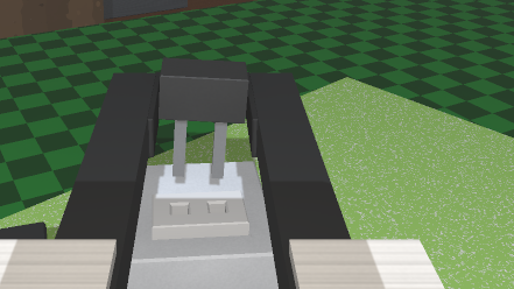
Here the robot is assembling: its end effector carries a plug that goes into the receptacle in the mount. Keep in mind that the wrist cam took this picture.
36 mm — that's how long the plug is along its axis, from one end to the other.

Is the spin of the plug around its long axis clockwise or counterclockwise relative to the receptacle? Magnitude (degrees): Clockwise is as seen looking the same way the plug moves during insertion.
4.5° clockwise

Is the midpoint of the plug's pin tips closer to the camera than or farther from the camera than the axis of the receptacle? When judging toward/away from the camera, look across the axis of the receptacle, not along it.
Closer

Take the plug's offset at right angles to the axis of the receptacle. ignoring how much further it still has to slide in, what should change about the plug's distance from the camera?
make it farther

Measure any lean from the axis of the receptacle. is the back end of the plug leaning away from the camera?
no

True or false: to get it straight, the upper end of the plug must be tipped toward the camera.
False

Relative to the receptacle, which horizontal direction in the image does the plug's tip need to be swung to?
Right

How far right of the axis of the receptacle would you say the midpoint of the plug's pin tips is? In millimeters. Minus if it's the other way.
-0.3

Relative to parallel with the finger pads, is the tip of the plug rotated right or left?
Left
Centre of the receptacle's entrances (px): (198, 207)
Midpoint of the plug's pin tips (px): (197, 174)
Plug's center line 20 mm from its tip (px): (201, 116)
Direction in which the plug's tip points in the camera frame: [-0.06, 0.95, 0.31]
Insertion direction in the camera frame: [0.00, 0.96, 0.27]
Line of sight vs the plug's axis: 56.4°
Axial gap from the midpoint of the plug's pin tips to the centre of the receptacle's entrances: 13.5 mm
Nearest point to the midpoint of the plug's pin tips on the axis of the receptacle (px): (198, 169)
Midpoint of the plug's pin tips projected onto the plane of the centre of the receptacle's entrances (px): (197, 212)
